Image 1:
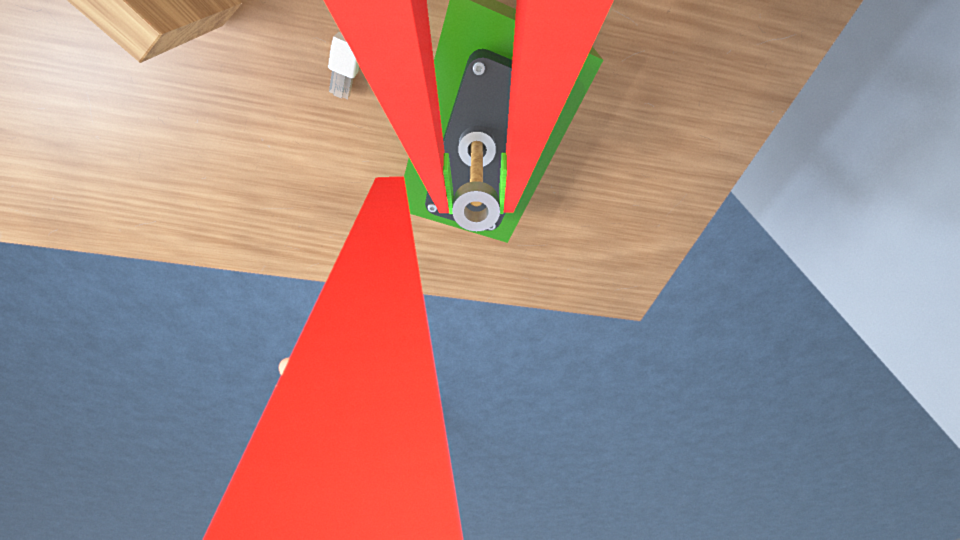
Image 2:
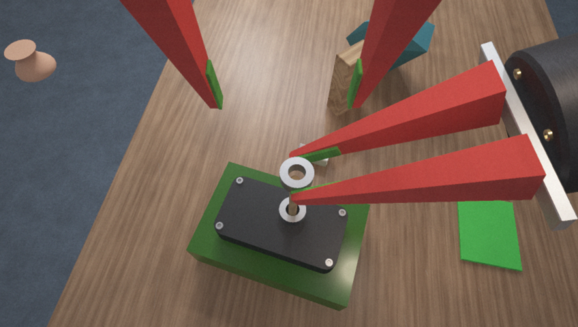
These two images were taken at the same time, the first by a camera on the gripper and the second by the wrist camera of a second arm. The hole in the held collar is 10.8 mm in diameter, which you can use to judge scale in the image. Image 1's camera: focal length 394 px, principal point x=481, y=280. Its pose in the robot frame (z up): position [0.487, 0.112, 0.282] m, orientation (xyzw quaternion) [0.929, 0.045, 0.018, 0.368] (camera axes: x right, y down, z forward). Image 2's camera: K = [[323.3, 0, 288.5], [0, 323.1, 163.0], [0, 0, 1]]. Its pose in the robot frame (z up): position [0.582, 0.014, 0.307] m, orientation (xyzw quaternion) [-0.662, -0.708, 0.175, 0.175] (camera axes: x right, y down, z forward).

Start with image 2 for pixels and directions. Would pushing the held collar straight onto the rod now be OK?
Yes. It's lined up and straight, so guide it straight on.
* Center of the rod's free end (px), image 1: x=476, y=201
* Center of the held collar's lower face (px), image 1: x=476, y=201
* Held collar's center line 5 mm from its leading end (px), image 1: x=476, y=207
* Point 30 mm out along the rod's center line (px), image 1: x=475, y=242
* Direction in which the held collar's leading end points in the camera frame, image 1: [0.00, -0.68, 0.73]
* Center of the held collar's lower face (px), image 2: x=296, y=178
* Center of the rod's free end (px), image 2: x=294, y=179
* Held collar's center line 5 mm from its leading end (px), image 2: x=296, y=174
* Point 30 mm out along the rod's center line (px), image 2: x=296, y=154
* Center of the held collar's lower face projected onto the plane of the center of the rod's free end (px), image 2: x=296, y=179
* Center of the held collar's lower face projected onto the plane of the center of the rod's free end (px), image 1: x=476, y=199
